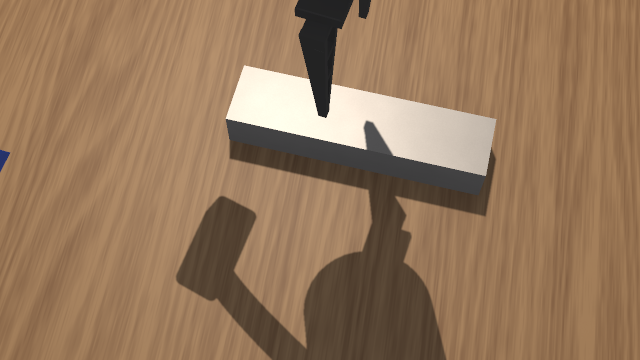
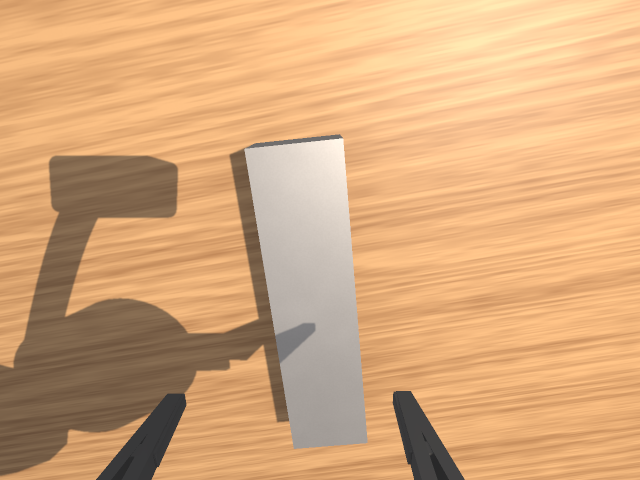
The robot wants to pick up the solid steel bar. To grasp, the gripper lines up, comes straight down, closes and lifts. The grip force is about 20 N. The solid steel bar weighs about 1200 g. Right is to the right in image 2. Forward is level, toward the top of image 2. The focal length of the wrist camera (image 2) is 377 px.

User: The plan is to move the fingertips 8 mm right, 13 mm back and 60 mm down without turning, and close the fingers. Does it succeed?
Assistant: No
